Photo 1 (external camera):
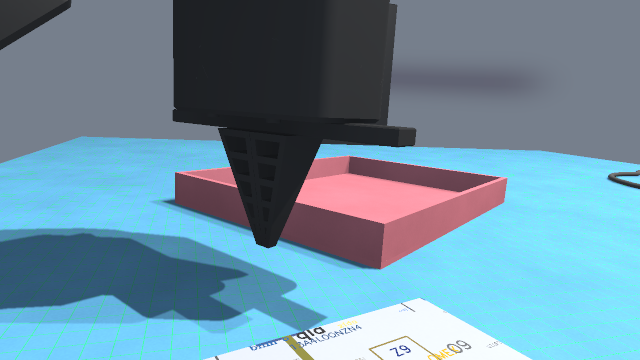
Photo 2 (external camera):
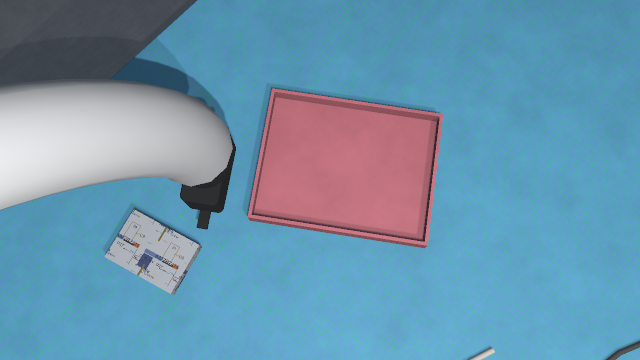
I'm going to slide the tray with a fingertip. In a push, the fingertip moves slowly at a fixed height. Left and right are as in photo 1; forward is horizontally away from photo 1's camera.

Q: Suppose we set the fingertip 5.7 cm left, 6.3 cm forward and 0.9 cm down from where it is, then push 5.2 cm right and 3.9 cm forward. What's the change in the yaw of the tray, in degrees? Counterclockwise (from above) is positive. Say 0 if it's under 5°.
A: 0
